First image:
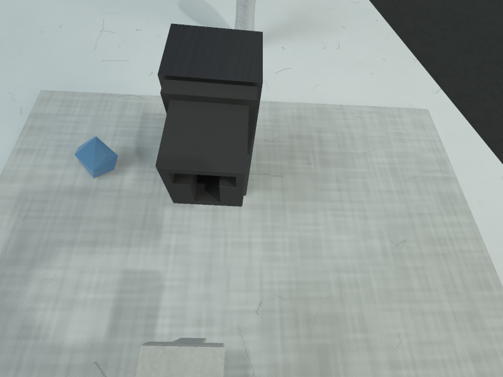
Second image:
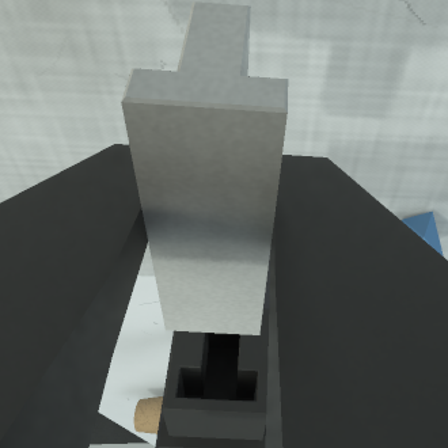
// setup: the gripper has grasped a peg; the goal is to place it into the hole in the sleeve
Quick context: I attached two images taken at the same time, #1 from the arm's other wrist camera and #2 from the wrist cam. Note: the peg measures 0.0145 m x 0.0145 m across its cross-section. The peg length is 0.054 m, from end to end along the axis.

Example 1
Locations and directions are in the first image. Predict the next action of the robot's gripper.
It's lined up and straight, so push it straight in.
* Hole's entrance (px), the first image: (205, 190)
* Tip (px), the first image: (189, 340)
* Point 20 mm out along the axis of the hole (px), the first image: (196, 269)
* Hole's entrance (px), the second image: (220, 355)
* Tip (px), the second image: (217, 287)
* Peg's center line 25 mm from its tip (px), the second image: (216, 206)
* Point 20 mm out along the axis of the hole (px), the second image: (220, 318)
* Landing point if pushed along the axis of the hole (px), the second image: (218, 357)
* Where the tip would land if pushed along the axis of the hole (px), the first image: (206, 189)
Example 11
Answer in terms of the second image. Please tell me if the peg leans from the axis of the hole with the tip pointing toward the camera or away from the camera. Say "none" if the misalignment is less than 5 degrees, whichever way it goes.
none
